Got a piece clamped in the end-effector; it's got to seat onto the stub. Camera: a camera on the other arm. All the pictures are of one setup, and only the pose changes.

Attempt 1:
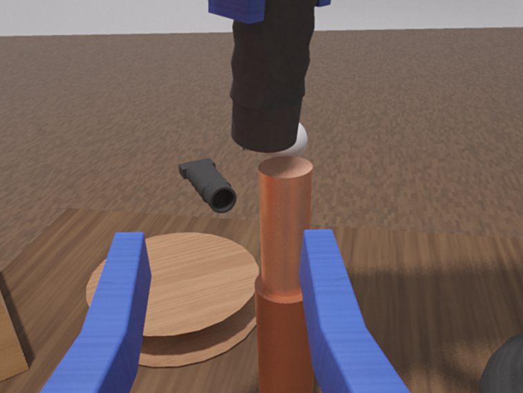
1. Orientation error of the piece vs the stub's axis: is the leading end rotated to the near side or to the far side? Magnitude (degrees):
8° to the far side
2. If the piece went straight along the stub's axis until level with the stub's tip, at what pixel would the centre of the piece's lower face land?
(264, 145)
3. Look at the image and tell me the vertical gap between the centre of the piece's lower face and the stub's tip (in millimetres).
3.0

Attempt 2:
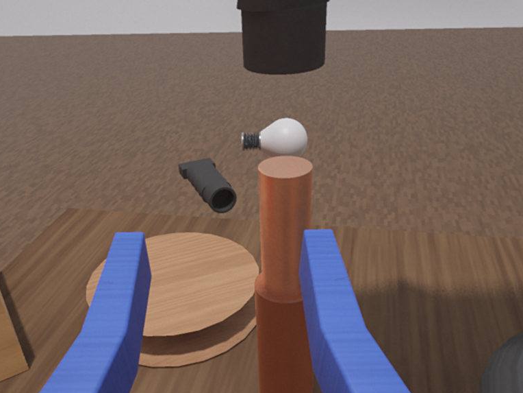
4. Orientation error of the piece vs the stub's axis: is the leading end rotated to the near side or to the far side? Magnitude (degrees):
0°
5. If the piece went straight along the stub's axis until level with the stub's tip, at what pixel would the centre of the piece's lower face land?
(284, 166)
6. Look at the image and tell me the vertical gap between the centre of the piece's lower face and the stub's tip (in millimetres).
29.7

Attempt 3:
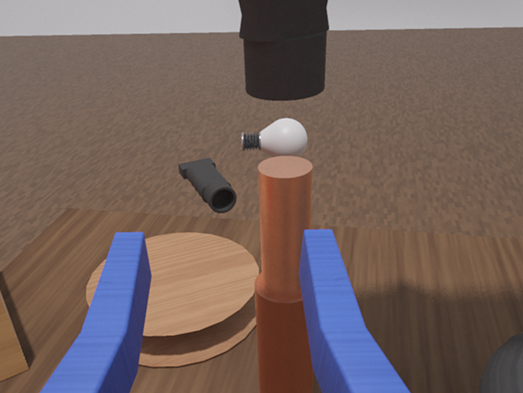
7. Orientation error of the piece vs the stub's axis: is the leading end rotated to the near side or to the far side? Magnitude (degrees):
0°
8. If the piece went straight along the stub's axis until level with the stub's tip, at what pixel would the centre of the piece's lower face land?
(285, 166)
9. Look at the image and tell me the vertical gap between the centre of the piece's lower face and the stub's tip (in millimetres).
23.0

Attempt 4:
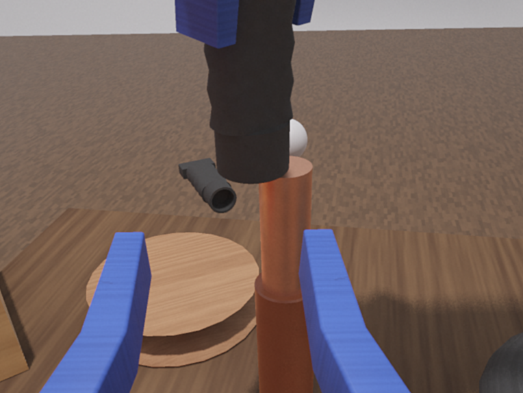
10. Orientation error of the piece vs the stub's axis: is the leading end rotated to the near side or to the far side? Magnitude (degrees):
2° to the far side
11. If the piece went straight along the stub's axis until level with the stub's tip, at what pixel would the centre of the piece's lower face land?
(252, 169)
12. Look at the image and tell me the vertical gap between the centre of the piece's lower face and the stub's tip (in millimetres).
0.6

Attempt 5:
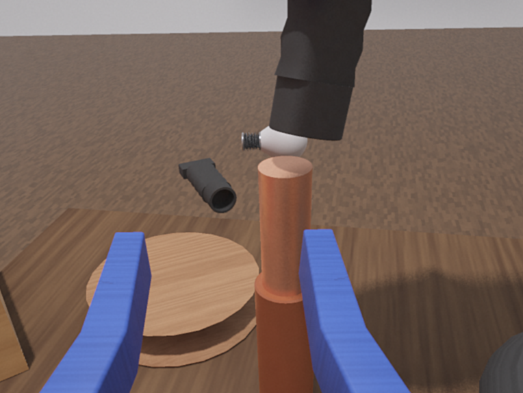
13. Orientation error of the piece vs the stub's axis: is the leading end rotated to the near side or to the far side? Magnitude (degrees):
14° to the near side
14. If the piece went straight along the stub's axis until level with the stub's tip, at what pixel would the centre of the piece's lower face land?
(304, 162)
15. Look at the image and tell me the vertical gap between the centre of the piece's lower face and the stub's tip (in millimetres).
9.4

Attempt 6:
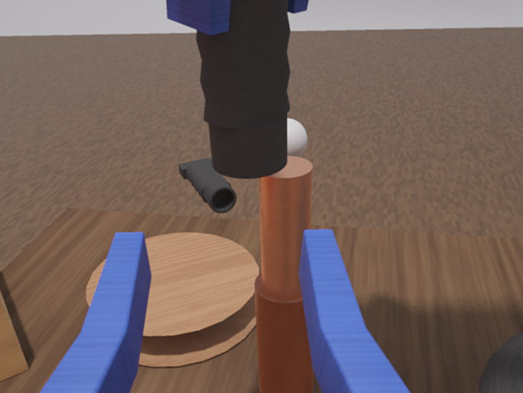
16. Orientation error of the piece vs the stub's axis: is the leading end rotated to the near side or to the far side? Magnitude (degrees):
0°
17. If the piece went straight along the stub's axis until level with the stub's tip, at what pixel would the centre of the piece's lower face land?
(250, 175)
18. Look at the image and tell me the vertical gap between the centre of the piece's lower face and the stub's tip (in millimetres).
3.9
